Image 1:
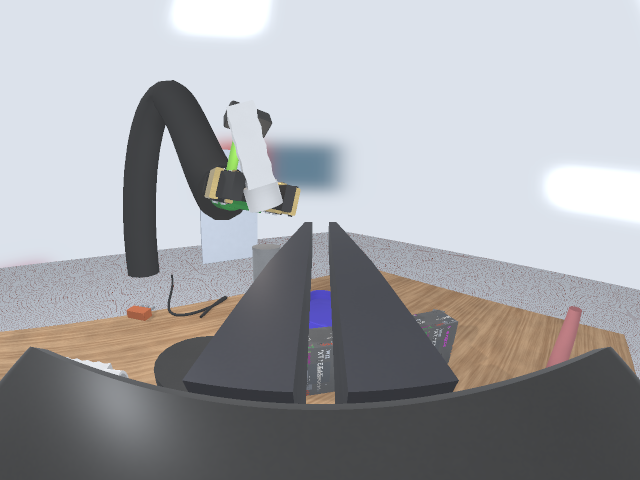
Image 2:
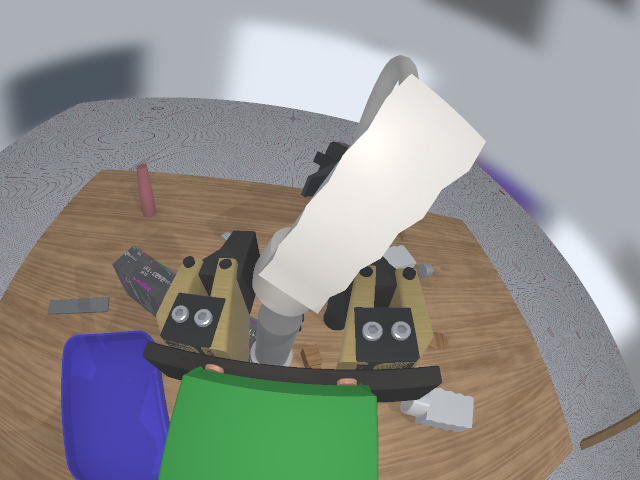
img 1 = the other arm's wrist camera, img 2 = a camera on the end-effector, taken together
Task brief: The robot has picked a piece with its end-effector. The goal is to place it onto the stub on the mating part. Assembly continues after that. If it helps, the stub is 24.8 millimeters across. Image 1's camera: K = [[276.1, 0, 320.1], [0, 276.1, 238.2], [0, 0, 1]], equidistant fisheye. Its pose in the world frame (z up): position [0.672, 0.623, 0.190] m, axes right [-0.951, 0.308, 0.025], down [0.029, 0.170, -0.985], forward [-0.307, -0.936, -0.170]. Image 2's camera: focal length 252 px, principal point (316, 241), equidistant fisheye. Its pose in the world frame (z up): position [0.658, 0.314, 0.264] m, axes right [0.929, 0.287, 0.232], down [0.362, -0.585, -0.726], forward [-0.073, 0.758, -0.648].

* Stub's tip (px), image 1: (266, 246)
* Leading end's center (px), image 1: (266, 206)
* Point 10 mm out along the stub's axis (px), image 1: (266, 235)
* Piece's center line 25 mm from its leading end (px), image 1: (258, 179)
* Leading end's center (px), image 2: (283, 285)
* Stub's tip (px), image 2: (280, 315)
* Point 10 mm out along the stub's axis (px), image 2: (282, 306)
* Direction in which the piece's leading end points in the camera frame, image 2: [-0.52, 0.63, 0.57]
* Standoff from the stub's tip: 3.4 cm
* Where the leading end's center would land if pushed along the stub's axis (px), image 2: (275, 322)
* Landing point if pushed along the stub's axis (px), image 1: (266, 245)
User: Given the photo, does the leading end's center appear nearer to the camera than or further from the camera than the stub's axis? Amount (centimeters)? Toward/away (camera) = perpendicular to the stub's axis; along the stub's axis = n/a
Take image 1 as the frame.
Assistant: Further, 0.6 cm
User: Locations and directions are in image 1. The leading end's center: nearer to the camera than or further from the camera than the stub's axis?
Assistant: Further
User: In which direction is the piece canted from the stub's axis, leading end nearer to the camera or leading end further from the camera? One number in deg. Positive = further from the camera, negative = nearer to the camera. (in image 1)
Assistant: 7
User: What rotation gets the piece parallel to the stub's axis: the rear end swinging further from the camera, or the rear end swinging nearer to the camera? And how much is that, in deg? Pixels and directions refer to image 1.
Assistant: Further, 7 degrees
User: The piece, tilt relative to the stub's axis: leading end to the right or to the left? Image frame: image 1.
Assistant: Right
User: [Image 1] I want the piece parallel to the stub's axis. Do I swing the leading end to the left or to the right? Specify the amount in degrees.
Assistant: Left, 17 degrees
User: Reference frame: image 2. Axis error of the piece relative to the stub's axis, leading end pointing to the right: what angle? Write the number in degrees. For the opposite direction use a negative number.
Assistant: -18
